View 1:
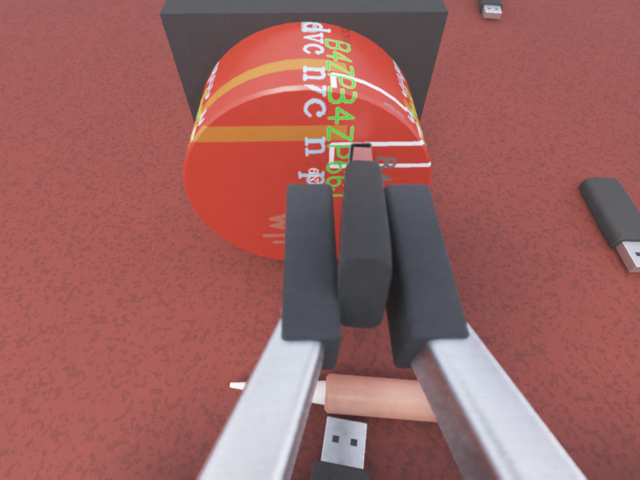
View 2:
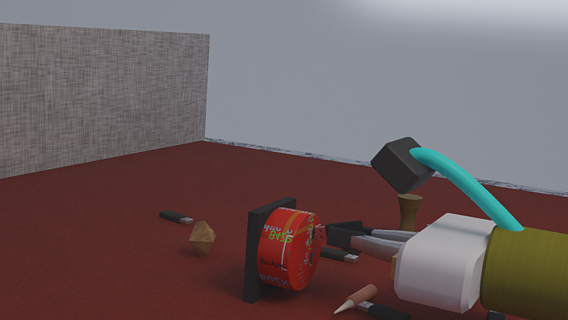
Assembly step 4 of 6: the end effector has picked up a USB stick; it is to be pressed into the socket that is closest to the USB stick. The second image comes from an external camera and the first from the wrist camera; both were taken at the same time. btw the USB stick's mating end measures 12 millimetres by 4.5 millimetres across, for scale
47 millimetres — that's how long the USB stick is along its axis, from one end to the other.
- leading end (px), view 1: (360, 169)
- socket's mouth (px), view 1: (358, 162)
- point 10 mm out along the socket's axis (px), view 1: (362, 189)
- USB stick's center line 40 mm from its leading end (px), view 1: (362, 269)
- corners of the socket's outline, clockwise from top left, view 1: (351, 143), (370, 143), (365, 179), (347, 179)
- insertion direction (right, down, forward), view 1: [-0.02, -0.81, 0.59]
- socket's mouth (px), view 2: (313, 234)
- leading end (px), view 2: (316, 233)
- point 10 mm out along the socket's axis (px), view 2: (323, 236)
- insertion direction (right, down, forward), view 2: [-0.89, -0.15, 0.43]
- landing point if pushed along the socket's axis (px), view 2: (313, 233)
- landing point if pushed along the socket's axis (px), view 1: (359, 160)
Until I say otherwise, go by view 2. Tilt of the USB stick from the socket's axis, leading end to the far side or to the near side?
far side
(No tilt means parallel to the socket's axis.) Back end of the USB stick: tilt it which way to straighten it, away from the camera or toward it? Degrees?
Away from the camera, 11°
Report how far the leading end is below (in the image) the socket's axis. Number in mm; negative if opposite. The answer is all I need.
-0.9
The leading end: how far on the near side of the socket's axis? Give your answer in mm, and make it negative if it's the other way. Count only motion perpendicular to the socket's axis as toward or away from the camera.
0.2
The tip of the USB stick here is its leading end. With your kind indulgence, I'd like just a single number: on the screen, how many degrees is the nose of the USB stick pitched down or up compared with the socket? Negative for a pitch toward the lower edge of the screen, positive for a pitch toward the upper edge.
-15°
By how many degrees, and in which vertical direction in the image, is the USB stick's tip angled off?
15° down
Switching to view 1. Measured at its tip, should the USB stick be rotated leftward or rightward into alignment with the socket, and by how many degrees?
Leftward, 3°
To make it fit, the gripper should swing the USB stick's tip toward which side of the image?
Left
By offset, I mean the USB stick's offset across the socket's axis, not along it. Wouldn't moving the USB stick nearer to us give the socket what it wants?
No
